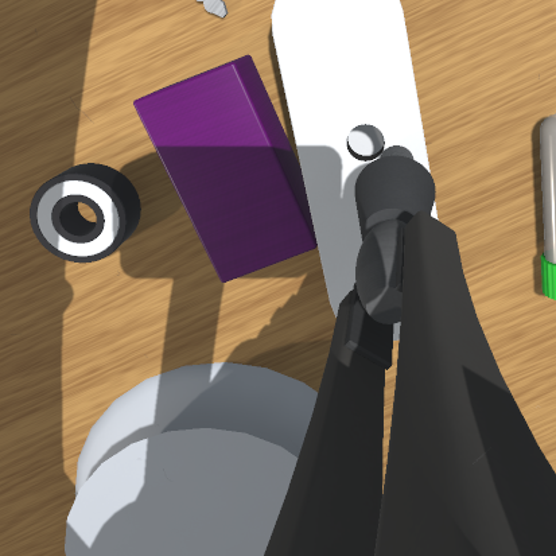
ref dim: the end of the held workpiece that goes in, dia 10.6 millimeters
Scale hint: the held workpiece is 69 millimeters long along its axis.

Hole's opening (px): [365, 142]
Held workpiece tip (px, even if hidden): [396, 160]
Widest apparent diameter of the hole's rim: 38 px
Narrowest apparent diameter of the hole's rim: 37 px
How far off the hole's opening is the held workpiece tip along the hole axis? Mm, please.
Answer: Hard to tell from nearly end-on: roughly 0 to 19 mm. A side view would settle it.
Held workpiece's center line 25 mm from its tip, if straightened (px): [397, 185]
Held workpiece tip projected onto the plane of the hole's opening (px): [396, 158]
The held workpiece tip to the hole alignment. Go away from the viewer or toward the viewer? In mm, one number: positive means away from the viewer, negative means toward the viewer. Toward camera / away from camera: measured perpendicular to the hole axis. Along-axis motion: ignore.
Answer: -4.4
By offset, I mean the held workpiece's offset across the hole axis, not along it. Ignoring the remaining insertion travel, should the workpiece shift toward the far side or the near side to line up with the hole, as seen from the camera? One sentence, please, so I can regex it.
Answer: It should shift toward the near side.
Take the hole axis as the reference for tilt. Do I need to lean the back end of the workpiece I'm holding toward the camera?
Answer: Yes.
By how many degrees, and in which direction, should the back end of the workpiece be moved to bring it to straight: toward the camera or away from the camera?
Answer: 10°, toward the camera
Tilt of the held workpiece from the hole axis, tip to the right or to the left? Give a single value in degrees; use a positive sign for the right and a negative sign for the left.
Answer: 1
